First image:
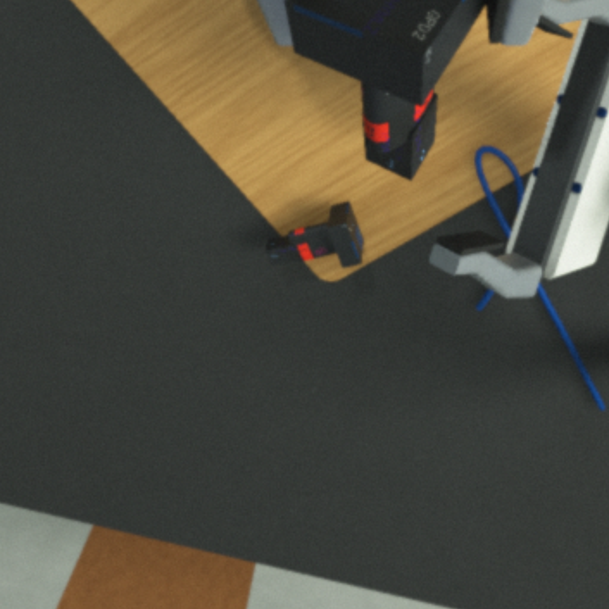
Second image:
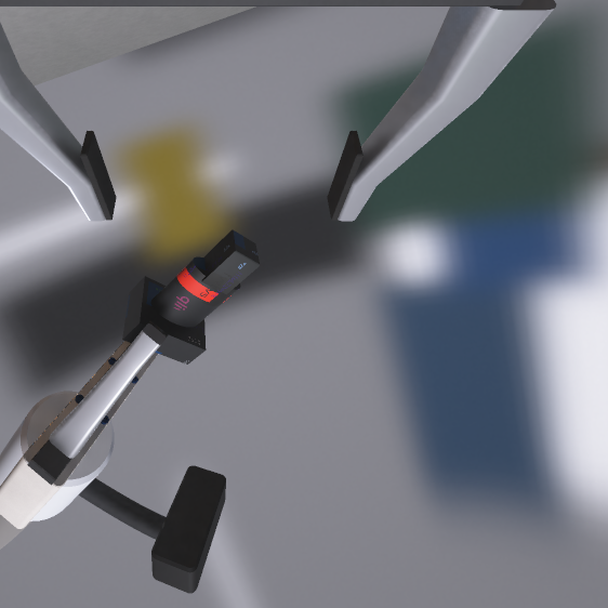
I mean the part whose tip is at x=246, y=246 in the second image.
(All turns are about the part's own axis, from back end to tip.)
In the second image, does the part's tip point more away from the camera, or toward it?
toward

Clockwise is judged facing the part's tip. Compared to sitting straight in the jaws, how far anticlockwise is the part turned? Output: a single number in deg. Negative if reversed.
28

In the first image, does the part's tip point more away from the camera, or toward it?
away

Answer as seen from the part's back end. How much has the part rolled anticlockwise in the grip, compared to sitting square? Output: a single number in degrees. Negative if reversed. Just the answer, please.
-28

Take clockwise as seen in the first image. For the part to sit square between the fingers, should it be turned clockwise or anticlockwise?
anticlockwise

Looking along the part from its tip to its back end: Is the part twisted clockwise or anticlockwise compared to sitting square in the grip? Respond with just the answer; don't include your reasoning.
anticlockwise
